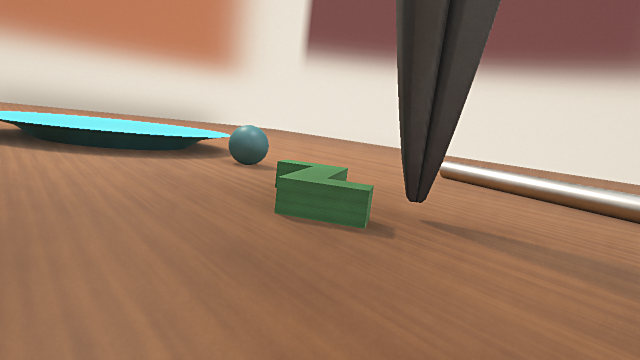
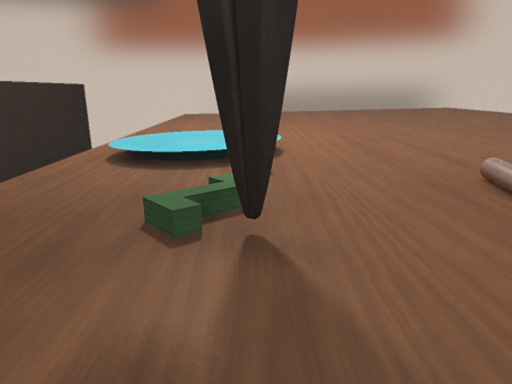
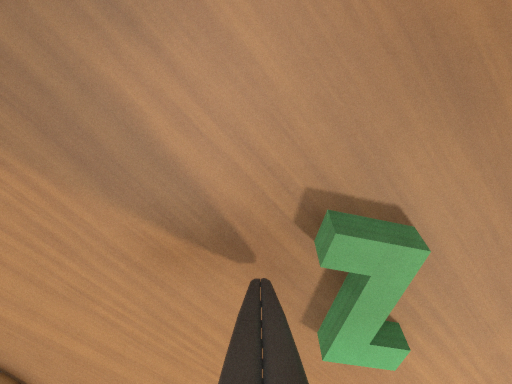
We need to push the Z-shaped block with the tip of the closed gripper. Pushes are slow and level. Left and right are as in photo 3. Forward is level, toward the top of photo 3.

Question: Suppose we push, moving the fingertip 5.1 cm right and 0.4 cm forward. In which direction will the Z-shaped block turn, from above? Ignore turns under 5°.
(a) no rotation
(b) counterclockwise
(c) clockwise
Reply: c

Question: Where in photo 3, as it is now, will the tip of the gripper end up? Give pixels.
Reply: (383, 273)

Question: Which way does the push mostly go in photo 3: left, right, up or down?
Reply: right

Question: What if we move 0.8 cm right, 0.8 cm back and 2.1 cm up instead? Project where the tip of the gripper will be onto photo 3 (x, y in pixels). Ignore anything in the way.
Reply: (282, 339)

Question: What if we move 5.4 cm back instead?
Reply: (259, 359)
